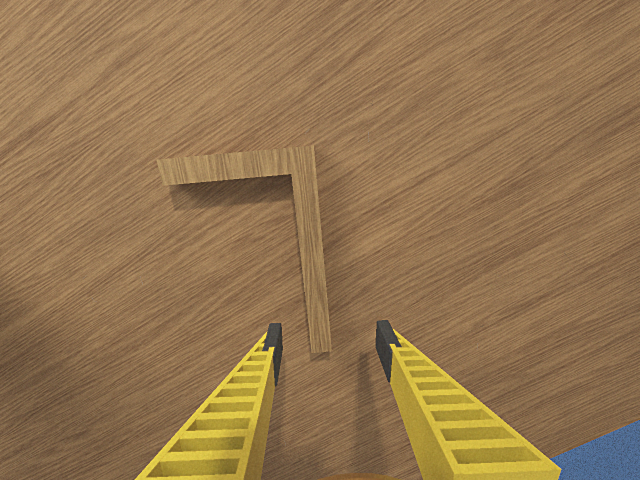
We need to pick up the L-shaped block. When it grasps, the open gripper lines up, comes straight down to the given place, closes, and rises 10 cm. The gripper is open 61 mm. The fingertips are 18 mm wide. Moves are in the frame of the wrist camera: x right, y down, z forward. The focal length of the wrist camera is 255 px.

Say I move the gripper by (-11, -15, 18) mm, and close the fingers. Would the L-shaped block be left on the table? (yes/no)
yes

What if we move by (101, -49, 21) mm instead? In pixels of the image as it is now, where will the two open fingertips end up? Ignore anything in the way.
(425, 258) and (506, 257)

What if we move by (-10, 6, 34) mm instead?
(276, 326) and (353, 324)

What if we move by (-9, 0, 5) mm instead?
(270, 333) and (361, 331)
